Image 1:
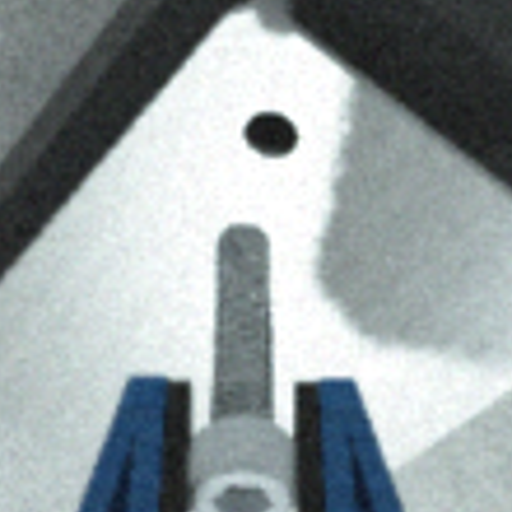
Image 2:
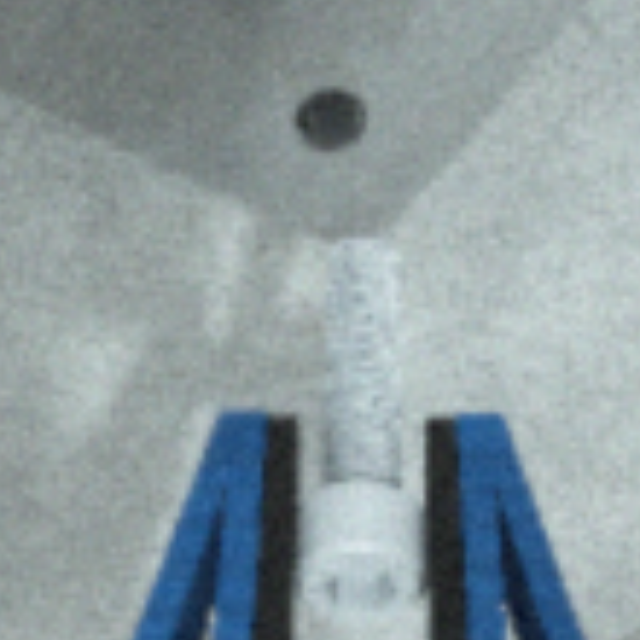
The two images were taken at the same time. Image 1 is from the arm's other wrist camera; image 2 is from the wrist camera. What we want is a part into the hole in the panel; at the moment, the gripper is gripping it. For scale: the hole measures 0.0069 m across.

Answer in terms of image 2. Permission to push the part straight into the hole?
Not yet. Tilt the part's tail end 8 degrees right, pivoting on its tip. Then slide it straight in.
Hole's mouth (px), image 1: (271, 135)
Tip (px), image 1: (244, 241)
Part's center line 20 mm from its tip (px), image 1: (243, 382)
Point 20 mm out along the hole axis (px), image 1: (245, 247)
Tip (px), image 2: (363, 262)
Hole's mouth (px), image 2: (330, 121)
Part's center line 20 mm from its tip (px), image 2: (362, 438)
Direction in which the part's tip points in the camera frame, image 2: [-0.05, -0.73, 0.68]
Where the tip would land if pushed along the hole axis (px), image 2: (333, 123)
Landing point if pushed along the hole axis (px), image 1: (269, 133)
